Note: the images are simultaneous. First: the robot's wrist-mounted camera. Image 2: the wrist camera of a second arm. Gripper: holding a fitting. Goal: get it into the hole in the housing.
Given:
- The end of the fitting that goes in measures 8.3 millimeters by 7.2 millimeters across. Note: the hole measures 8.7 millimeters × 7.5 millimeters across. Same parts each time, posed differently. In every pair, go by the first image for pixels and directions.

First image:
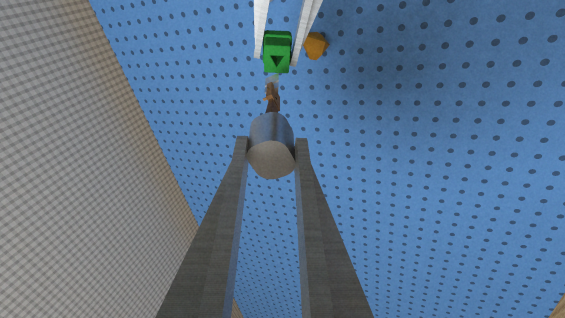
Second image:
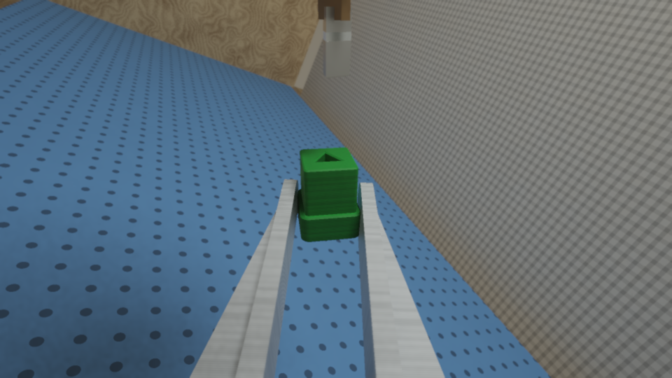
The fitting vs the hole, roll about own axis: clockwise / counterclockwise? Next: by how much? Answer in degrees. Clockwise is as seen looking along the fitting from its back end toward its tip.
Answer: Counterclockwise, 27°

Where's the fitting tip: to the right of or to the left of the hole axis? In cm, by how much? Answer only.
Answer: Left, 0.16 cm

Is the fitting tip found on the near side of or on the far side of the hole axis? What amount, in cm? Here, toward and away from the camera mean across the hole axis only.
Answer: Far side, 0.10 cm
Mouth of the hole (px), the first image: (277,59)
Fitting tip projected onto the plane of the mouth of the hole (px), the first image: (274,61)
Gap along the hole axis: 2.43 cm

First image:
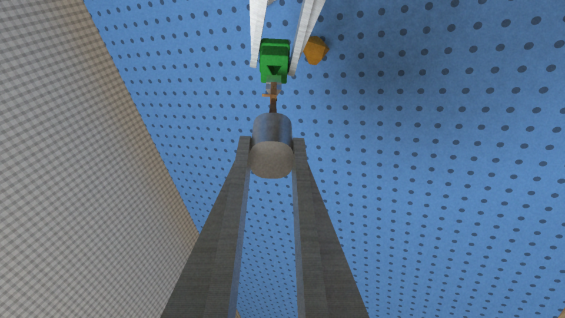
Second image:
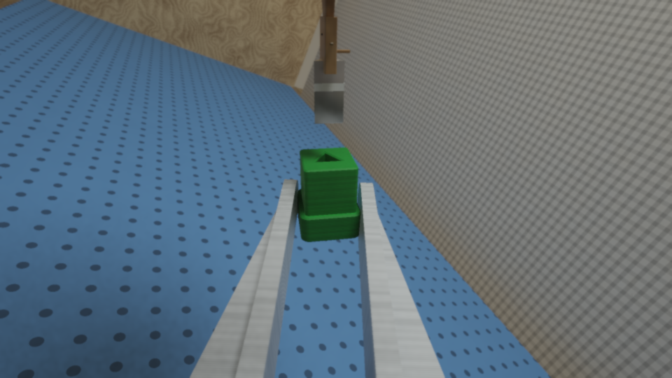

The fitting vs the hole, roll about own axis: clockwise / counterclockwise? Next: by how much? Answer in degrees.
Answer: 0°

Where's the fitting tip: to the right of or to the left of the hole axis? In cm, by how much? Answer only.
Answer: 0.00 cm

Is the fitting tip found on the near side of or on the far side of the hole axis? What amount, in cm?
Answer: 0.00 cm
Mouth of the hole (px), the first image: (274,70)
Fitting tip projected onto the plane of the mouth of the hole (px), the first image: (274,70)
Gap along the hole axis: 1.16 cm

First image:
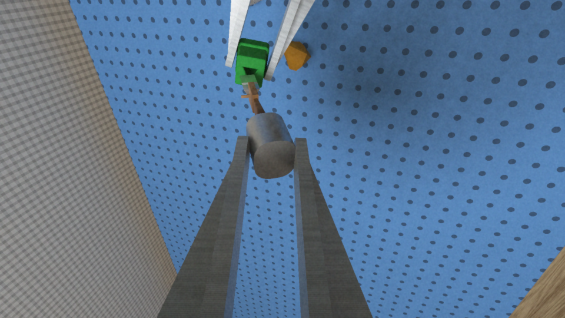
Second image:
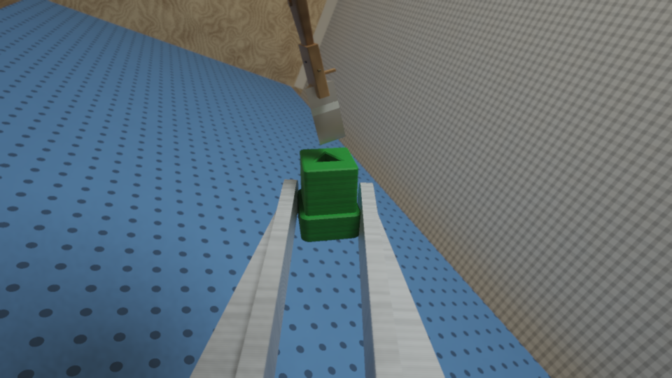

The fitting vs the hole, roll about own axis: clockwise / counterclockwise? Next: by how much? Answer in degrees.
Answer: Counterclockwise, 9°

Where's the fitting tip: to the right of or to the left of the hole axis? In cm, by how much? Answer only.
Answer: Left, 0.10 cm

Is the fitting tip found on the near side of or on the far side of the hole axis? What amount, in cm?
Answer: Far side, 0.13 cm
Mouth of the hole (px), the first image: (249,72)
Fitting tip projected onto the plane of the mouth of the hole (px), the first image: (247,74)
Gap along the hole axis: 0.58 cm

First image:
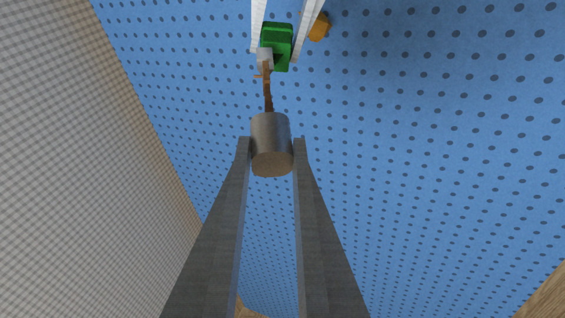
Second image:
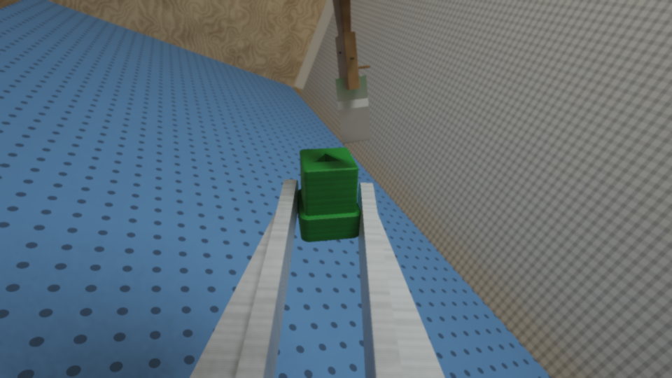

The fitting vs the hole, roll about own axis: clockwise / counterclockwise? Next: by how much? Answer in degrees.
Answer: Counterclockwise, 2°

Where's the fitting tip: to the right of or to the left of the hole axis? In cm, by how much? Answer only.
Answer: Left, 0.66 cm

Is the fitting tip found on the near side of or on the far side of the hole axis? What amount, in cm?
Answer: Near side, 0.77 cm
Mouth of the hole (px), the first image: (275,57)
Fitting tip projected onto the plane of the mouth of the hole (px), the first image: (264,43)
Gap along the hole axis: 0.81 cm

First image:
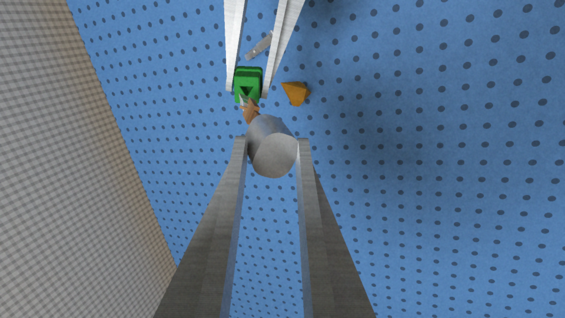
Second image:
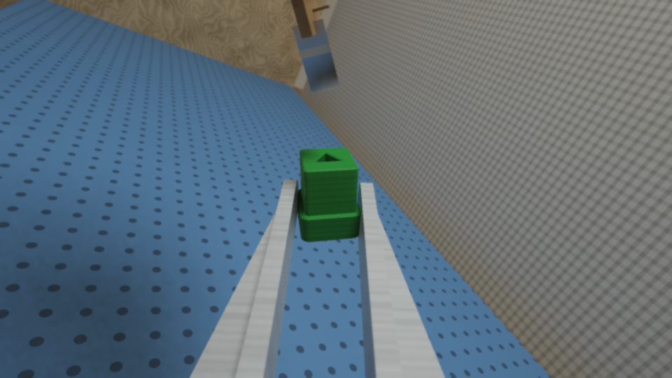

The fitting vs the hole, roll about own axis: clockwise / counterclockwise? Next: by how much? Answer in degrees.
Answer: Clockwise, 24°

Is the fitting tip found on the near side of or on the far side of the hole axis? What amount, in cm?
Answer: Near side, 0.15 cm
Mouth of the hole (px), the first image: (246,90)
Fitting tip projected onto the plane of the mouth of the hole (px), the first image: (246,88)
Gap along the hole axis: 2.16 cm
